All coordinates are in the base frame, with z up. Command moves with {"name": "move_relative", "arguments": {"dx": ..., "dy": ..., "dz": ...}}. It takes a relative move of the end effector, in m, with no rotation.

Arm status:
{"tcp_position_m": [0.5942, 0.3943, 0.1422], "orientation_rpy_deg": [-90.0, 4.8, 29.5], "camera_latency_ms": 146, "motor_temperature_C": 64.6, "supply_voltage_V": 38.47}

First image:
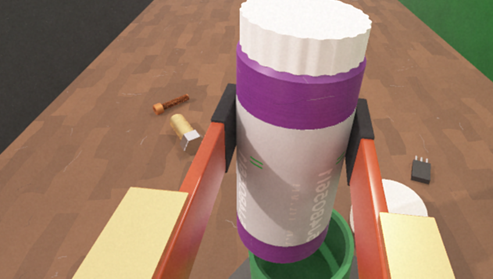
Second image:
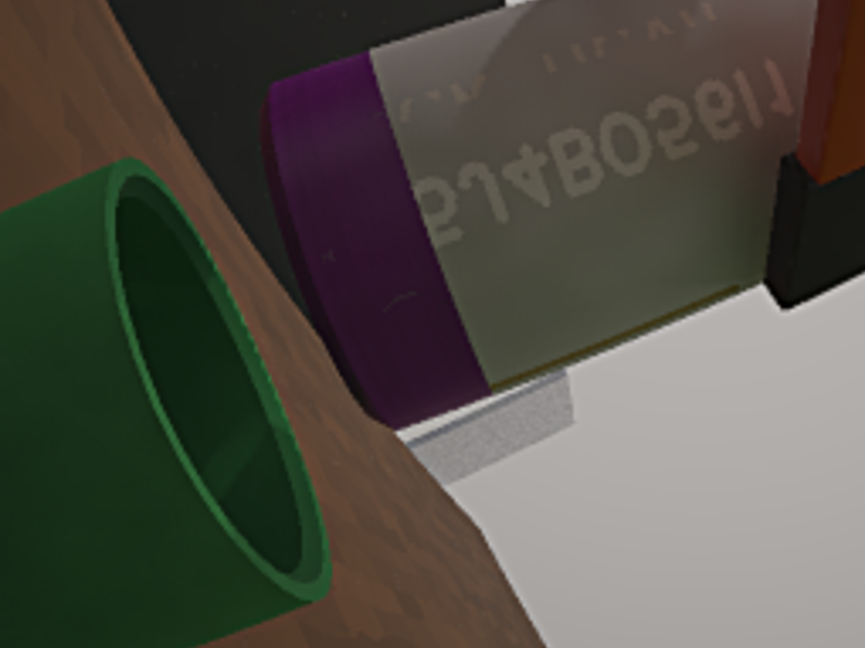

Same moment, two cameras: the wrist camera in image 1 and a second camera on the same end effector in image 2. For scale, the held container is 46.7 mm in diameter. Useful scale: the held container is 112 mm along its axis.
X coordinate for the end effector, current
0.5942 m
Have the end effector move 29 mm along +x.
{"name": "move_relative", "arguments": {"dx": 0.0290, "dy": 0.0000, "dz": 0.0000}}
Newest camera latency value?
146 ms
